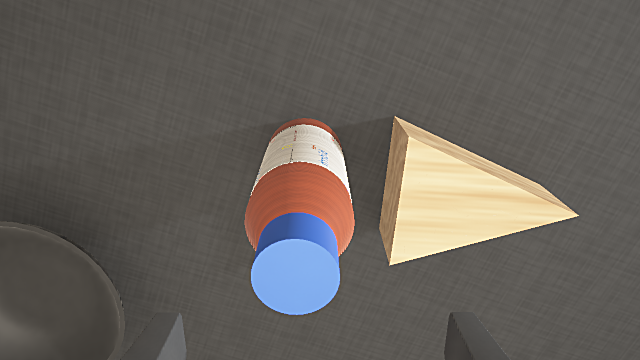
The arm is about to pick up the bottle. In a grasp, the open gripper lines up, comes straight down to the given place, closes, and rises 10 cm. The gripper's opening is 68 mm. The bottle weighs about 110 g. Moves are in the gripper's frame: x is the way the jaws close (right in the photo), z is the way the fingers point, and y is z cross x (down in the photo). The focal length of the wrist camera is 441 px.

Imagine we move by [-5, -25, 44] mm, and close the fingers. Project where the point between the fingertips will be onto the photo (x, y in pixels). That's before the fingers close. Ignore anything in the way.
[301, 181]

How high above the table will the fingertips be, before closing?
106 mm

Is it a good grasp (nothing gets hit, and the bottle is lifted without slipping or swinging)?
No

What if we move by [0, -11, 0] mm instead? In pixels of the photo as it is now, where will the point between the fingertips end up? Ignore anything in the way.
[315, 297]

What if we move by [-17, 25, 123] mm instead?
[284, 214]

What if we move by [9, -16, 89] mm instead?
[337, 162]

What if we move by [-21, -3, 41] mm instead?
[255, 244]

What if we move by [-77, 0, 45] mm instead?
[97, 246]

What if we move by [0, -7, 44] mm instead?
[315, 230]
